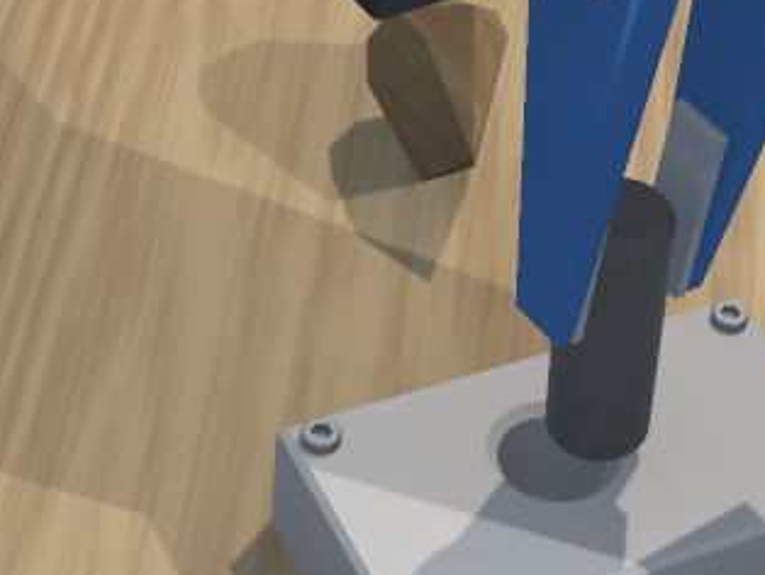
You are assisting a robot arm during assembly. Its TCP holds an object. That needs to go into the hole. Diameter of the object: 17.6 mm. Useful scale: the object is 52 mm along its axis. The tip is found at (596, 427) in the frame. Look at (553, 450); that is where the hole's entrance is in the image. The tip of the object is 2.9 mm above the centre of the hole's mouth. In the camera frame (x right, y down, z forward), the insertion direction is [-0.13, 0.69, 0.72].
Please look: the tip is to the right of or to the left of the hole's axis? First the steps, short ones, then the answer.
Tip at (596, 427), hole at (553, 450)
Gap along the axis ≈ 2.9 mm
Pushed straight in, it lands at (594, 439)
Its miss has a component of 37.4 px to the right
Scale that way ≈ 5.95 px/mm
Offset = 37.4 / 5.95 = 6.3 mm
So: Right

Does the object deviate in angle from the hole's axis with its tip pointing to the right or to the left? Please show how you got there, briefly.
Tip at (596, 427)
50 mm back along its center line: (618, 219)
If it were straight, that would be at (641, 207)
The difference has a component of 20.0 px to the left
At about 6.58 px/mm, that's 20.0 / 6.58 = 3.0 mm
Its tail end leans asin(3.0 / 50) = 3° that way, so its tip points to the right
So: Right

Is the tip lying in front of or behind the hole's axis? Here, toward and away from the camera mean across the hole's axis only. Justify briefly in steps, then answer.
Tip at (596, 427), hole at (553, 450)
Gap along the axis ≈ 2.9 mm
Pushed straight in, it lands at (594, 439)
Its miss has a component of 19.0 px away from the viewer
Scale that way ≈ 4.37 px/mm
Offset = 19.0 / 4.37 = 4.3 mm
So: Behind

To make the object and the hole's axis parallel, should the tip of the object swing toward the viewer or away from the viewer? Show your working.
If it were straight, the object would be seen about 43° from end-on
It's seen about 39° from end-on
Its tail end leans 43 - 39 = 4° toward the viewer, so its tip points away from the viewer
So: Toward

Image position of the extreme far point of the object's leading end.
(602, 397)

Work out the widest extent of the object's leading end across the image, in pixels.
81

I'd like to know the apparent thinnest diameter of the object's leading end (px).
62

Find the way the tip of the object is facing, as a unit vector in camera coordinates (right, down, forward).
[-0.06, 0.65, 0.76]
